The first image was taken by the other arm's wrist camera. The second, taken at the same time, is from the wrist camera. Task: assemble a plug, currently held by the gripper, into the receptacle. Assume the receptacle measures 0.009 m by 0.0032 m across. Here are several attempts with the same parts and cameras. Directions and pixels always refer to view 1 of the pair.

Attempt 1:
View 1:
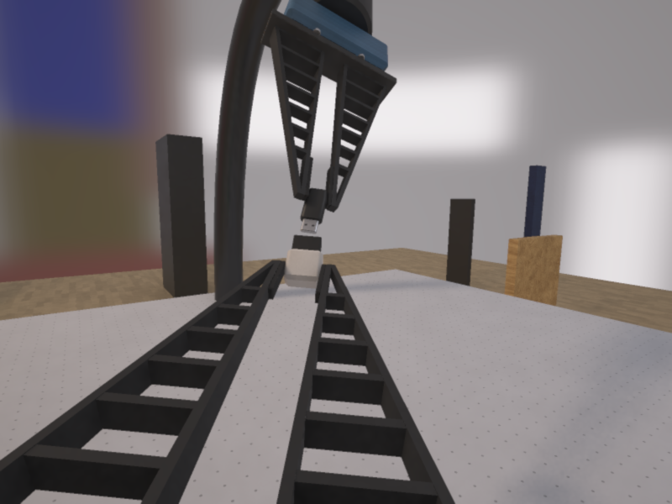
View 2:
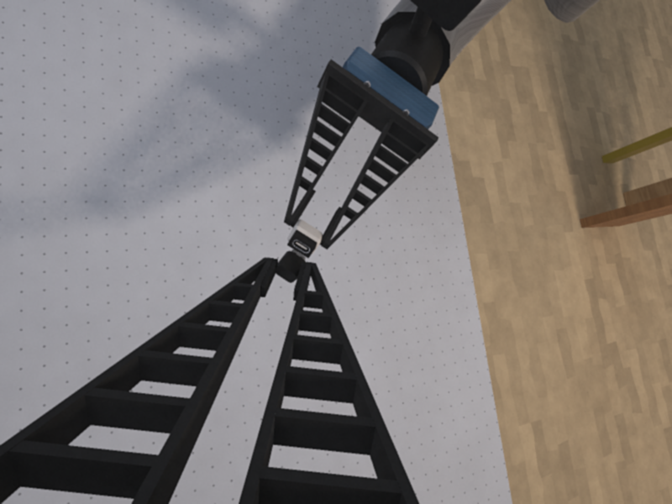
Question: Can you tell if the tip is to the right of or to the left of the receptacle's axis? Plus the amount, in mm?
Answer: 0 mm
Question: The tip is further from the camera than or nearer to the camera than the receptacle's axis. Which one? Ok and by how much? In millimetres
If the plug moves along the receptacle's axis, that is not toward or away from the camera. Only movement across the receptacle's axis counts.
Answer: Further, 2 mm
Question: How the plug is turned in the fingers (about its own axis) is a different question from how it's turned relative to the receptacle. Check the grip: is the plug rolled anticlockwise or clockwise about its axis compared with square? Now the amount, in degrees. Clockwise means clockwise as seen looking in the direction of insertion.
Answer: Clockwise, 28 degrees
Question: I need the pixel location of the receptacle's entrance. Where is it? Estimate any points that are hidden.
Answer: (308, 239)
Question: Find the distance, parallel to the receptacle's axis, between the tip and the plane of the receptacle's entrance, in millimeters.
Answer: 6 mm

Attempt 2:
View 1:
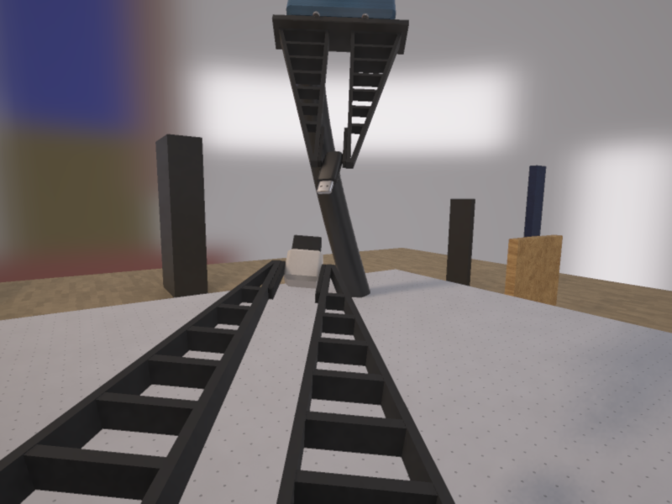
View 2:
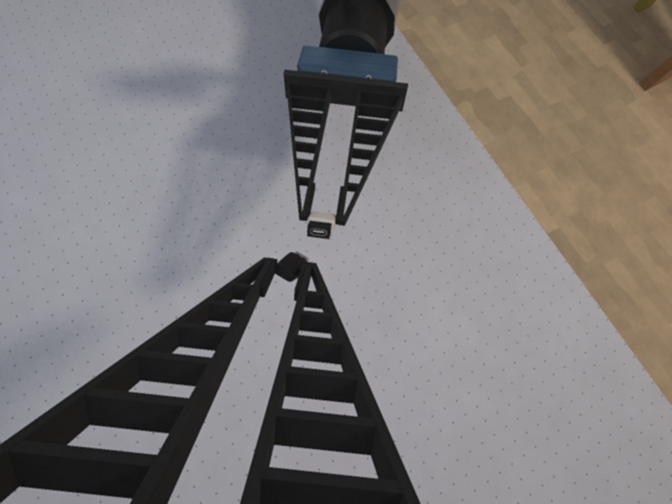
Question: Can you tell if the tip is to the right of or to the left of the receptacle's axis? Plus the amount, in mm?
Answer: Right, 5 mm
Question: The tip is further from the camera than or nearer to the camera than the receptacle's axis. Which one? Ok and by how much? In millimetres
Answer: Further, 2 mm
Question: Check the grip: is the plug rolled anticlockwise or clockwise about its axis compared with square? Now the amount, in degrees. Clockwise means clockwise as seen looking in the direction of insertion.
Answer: Clockwise, 22 degrees
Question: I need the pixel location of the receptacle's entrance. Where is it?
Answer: (308, 239)
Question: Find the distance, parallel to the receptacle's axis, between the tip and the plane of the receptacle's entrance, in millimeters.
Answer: 32 mm

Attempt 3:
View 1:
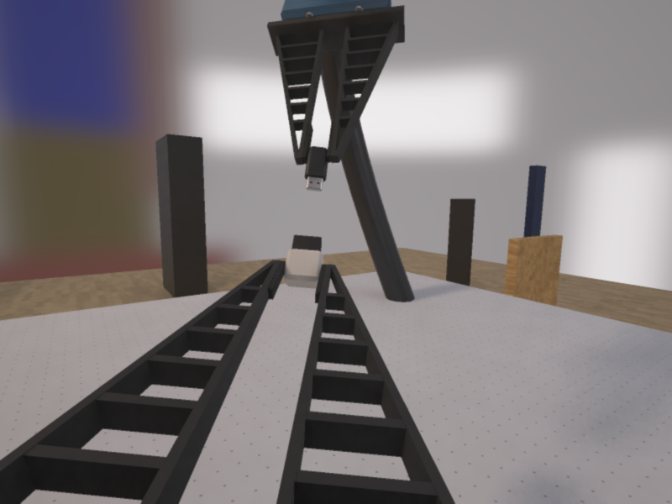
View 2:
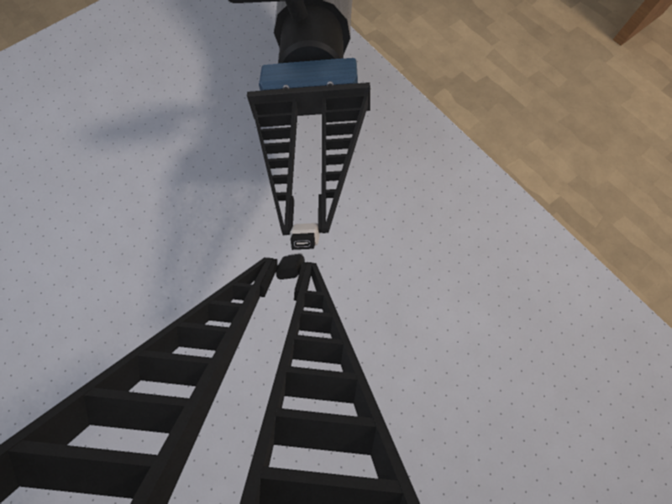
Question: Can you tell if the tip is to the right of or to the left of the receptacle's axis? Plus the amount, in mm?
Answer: Left, 1 mm
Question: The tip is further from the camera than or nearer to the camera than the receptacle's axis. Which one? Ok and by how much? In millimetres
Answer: Nearer, 4 mm
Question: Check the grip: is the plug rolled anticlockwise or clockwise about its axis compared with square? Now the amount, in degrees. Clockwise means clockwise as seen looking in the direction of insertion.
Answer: Anticlockwise, 14 degrees
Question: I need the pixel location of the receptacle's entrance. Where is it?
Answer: (308, 239)
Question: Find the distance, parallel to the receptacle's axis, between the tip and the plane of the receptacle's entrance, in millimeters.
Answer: 28 mm

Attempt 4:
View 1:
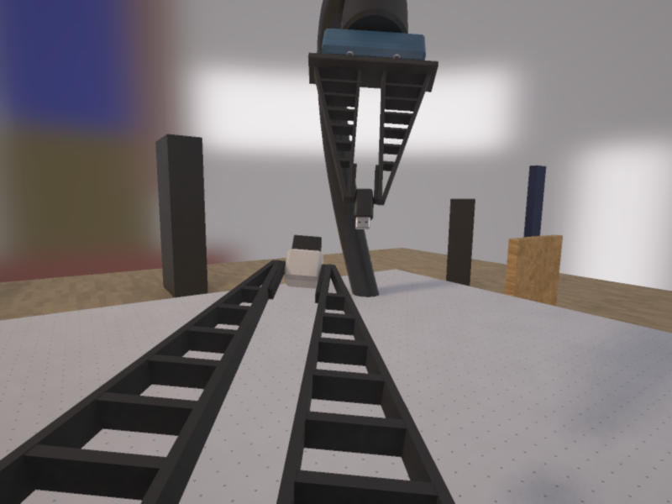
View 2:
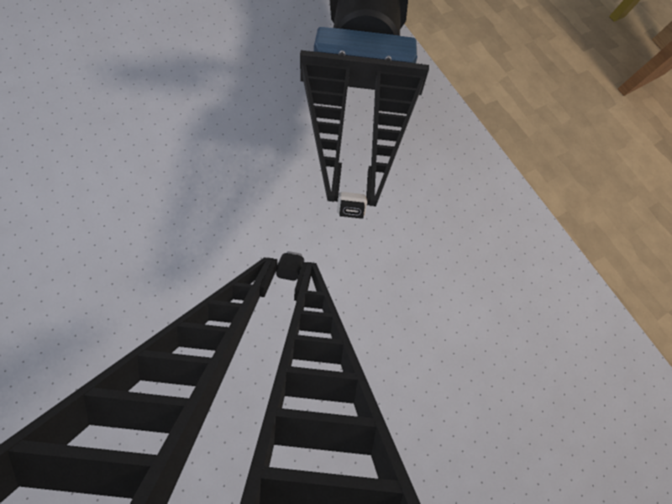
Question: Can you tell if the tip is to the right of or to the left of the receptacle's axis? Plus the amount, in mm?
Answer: Right, 28 mm
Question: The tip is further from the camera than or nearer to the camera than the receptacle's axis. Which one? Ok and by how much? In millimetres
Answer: Further, 18 mm
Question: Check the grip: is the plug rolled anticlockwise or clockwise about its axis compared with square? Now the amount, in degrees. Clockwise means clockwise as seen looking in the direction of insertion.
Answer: Clockwise, 5 degrees
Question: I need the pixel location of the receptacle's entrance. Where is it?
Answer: (308, 239)
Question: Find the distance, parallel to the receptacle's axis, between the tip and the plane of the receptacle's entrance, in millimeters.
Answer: 23 mm

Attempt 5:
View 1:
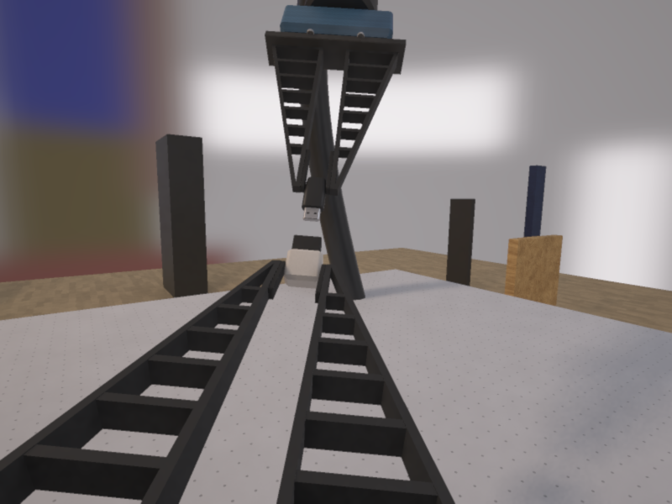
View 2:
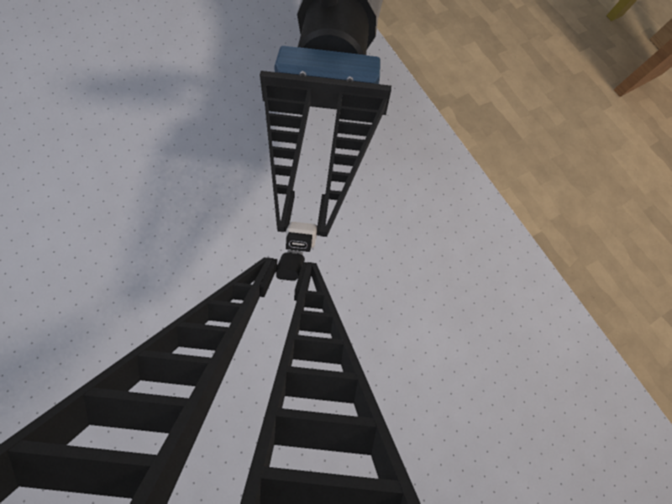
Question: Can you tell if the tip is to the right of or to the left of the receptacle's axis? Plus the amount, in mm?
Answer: 0 mm
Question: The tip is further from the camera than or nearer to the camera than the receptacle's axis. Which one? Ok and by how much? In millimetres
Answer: 0 mm
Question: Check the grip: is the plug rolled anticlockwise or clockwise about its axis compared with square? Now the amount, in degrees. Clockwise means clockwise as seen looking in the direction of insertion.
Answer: 0 degrees
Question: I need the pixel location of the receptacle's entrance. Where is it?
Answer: (308, 239)
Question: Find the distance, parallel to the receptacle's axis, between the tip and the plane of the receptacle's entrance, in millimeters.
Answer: 12 mm

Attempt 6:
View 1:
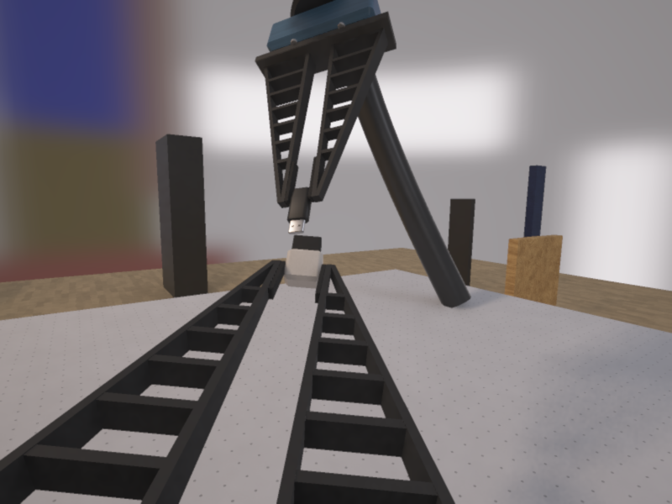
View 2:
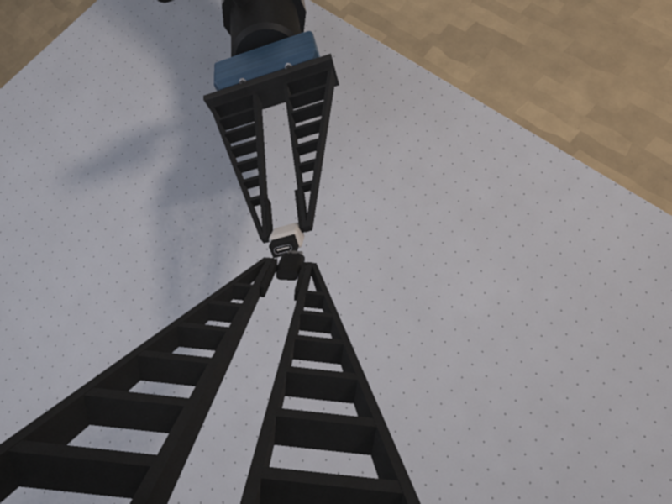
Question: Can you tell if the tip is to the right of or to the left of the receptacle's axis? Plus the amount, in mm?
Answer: Left, 6 mm
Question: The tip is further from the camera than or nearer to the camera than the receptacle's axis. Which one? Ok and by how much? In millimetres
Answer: Further, 3 mm
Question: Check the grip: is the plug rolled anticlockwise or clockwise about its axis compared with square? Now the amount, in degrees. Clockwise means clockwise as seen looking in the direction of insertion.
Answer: Anticlockwise, 4 degrees
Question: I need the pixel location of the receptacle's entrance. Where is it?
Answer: (308, 239)
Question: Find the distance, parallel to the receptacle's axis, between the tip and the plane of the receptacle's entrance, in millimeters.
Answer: 5 mm
